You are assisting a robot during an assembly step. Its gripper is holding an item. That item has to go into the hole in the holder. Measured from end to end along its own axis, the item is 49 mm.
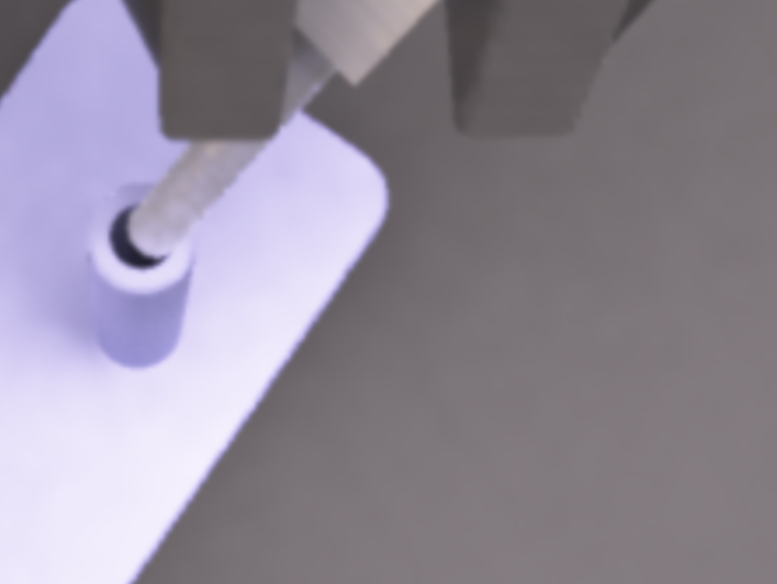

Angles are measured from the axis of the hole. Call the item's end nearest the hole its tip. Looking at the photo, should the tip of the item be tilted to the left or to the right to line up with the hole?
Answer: To the right.

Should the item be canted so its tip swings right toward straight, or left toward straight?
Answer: Right

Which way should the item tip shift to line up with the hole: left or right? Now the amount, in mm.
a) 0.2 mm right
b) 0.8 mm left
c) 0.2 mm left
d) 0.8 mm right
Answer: b

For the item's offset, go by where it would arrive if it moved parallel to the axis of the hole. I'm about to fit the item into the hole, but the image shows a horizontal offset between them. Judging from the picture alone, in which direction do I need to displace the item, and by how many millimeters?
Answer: Left, 0.8 mm.

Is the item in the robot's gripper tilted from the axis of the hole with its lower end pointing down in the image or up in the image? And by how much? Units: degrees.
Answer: 8 degrees down

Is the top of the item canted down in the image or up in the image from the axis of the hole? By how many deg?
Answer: 8 degrees up
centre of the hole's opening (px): (142, 236)
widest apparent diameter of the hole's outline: 67 px
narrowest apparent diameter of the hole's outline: 67 px
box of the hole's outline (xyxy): [108, 203, 175, 270]

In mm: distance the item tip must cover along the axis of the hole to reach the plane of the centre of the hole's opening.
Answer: Unclear when looking along the axis: probably 0 to 9 mm. A look from the side would settle it.
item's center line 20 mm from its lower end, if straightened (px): (157, 157)
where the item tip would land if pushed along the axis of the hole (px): (151, 235)
